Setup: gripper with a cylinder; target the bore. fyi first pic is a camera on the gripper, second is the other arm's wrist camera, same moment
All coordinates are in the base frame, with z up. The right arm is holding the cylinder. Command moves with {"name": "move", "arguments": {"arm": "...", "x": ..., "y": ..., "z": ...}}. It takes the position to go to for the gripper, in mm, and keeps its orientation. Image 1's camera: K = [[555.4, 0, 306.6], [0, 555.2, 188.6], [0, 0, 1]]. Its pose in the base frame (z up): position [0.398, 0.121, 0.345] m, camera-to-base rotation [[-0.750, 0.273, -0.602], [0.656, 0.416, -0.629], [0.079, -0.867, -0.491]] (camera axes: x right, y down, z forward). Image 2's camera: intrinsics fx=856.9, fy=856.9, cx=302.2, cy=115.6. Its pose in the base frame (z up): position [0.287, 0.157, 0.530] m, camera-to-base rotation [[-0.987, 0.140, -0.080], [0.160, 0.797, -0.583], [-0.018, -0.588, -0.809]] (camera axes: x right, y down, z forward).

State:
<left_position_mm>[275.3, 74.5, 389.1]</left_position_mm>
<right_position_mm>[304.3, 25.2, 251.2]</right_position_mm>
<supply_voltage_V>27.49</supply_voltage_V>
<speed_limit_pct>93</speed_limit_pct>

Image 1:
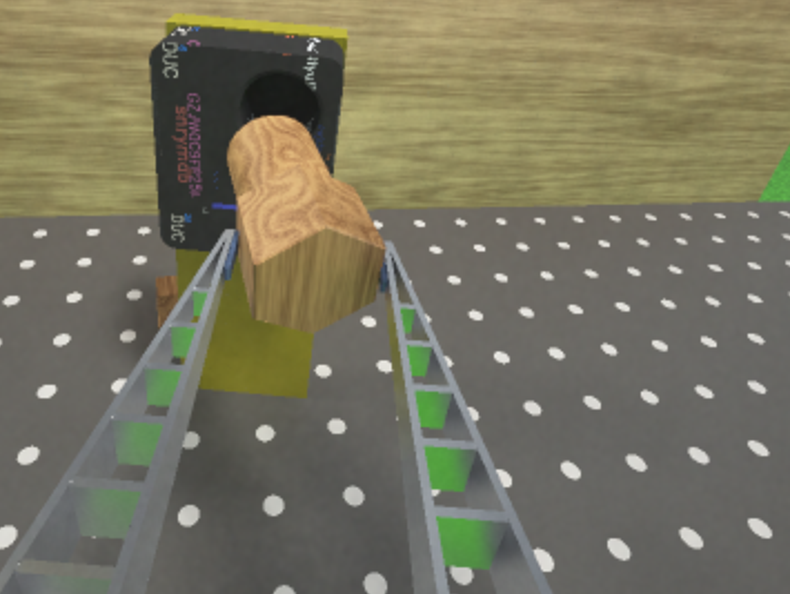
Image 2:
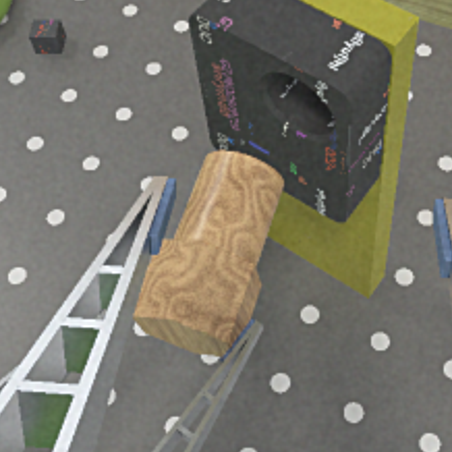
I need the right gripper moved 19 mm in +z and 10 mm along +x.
{"name": "move", "arguments": {"arm": "right", "x": 314.3, "y": 25.2, "z": 270.2}}
